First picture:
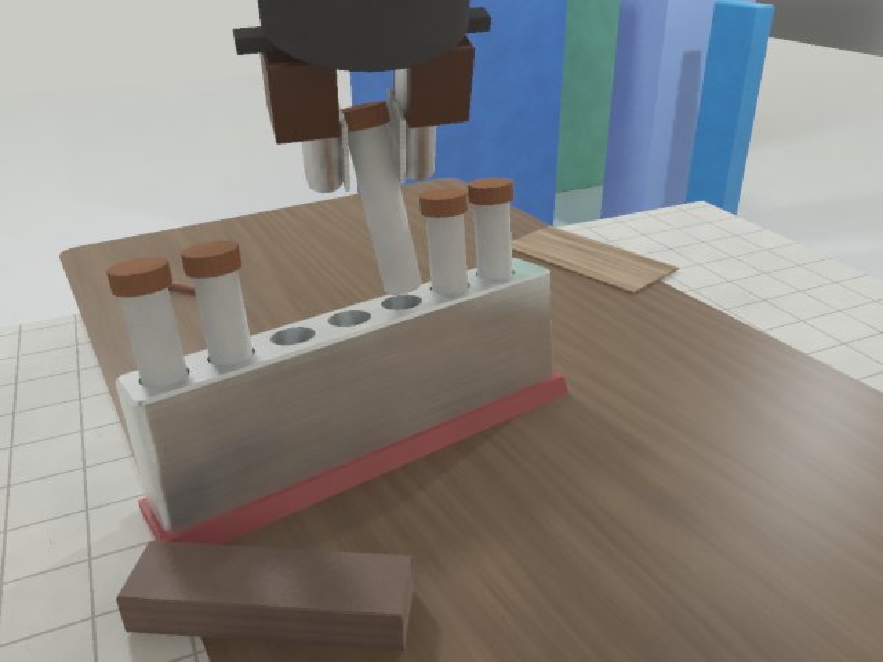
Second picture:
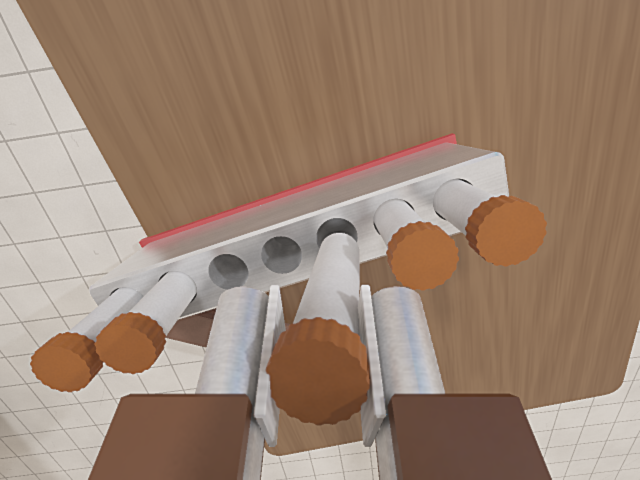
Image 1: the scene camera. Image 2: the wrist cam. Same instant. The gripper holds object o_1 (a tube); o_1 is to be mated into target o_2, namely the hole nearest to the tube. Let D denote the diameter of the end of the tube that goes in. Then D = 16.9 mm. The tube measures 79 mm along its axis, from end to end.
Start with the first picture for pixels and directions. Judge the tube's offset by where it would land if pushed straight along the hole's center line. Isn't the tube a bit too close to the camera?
Yes

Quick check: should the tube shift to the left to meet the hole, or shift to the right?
It should shift to the left.

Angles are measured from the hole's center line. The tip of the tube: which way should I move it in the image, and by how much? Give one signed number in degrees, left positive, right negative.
7°
